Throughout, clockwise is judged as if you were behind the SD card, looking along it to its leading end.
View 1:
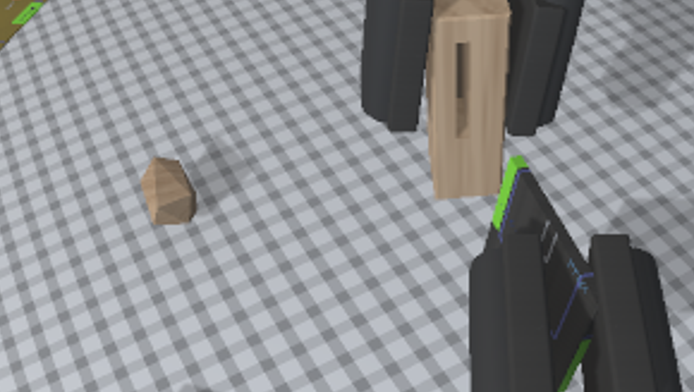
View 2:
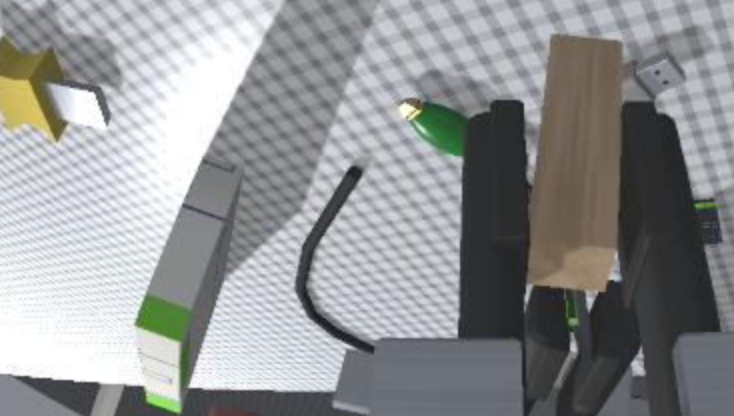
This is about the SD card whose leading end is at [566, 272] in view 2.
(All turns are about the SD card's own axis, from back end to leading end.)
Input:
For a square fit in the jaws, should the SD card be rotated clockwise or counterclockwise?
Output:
Counterclockwise
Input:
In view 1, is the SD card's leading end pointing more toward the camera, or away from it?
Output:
Away
